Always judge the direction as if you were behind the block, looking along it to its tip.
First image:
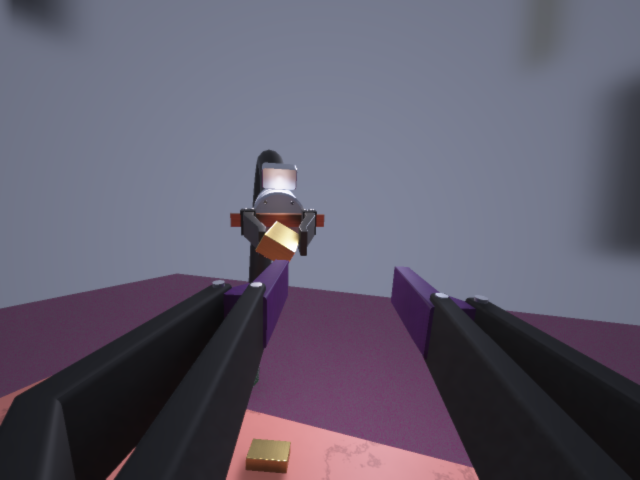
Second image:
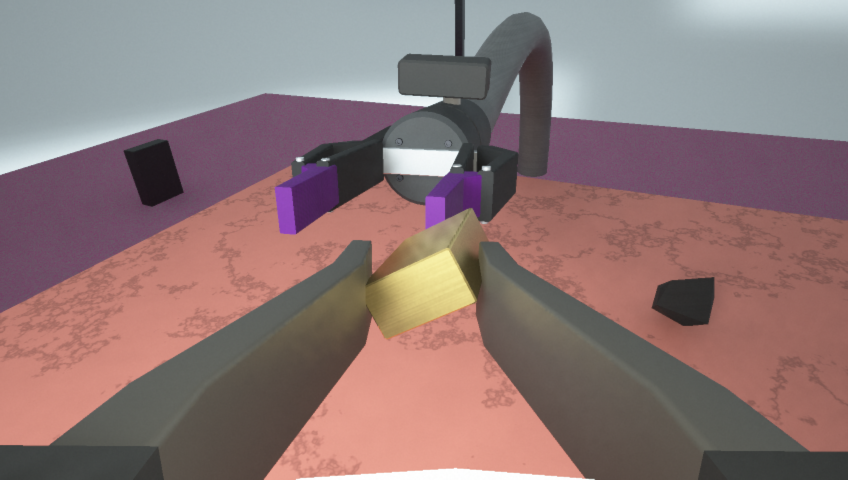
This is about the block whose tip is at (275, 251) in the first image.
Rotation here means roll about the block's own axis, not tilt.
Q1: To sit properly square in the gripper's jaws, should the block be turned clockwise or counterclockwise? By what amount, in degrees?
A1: 29.3 degrees clockwise

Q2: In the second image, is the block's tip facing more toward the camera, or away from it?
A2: away
